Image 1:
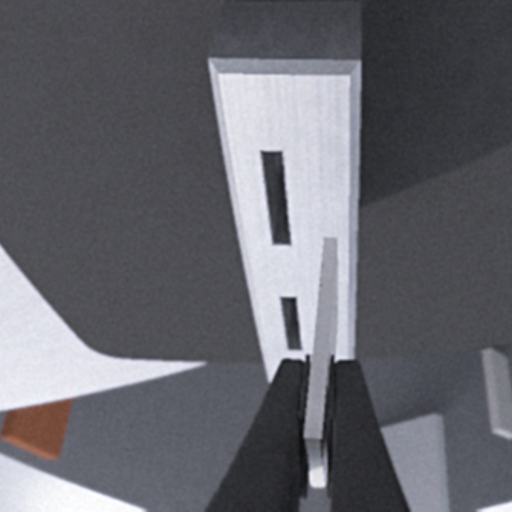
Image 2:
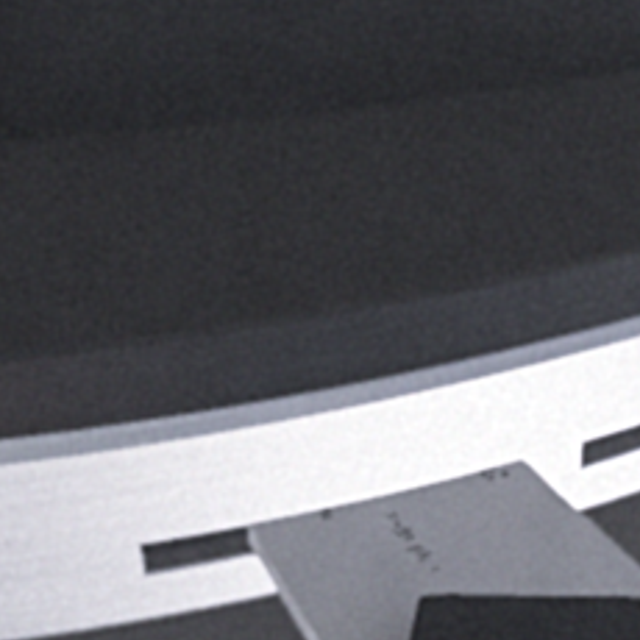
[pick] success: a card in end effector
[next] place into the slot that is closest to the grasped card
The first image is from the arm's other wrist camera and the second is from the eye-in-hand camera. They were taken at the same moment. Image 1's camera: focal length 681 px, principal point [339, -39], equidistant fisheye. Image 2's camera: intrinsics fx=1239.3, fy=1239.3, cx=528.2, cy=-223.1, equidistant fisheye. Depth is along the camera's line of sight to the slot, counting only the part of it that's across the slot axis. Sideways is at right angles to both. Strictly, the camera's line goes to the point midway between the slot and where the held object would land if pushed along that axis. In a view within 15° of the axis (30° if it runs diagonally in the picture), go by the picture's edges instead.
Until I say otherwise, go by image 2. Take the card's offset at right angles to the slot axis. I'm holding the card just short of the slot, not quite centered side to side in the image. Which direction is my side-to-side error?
Rightward.
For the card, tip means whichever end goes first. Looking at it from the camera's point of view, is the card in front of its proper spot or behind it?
front
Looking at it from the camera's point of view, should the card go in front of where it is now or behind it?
behind
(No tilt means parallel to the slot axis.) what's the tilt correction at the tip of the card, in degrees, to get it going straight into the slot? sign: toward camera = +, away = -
-2.4°
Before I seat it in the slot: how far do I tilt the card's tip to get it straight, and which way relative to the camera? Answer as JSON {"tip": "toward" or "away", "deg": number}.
{"tip": "away", "deg": 2.4}
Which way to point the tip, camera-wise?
Away from the camera.
